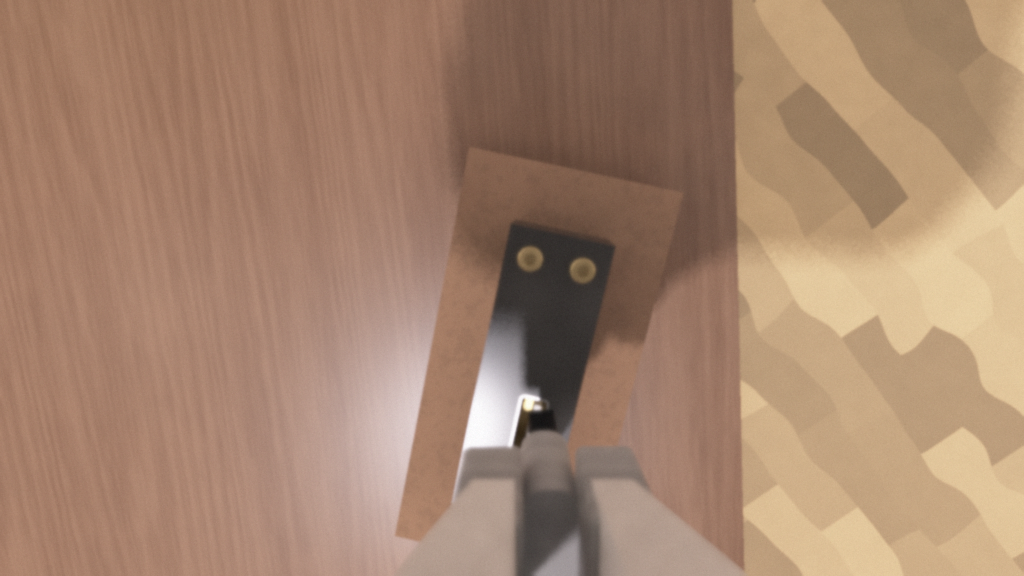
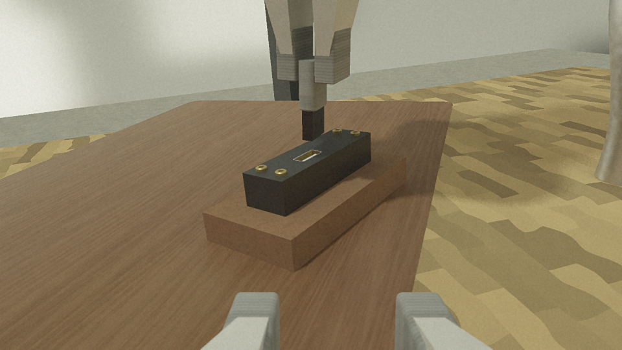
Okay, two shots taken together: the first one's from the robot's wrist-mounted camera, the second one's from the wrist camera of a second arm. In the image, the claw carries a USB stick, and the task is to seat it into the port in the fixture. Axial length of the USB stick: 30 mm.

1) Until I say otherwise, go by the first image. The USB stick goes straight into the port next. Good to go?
Not yet. Tilt the USB stick's rear end 4° left, pivoting on its leading end. Roll it 12° clockwise, as seen from its rear end. Move the USB stick 3 mm left and 2 mm away from the camera. Then push it straight in.
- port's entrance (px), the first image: (528, 429)
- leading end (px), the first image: (540, 441)
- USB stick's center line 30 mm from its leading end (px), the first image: (550, 540)
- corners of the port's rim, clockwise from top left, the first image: (522, 396), (547, 402), (533, 462), (508, 456)
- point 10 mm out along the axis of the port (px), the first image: (525, 452)
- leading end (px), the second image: (313, 136)
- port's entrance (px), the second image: (307, 155)
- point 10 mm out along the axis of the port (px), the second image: (305, 131)
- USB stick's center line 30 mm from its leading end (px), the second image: (312, 59)
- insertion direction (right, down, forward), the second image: [0.07, 0.93, 0.37]
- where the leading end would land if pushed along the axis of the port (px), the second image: (314, 155)
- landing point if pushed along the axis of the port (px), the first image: (541, 423)
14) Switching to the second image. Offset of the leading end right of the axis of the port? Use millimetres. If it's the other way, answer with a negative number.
3
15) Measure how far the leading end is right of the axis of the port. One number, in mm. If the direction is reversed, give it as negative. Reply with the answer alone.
3
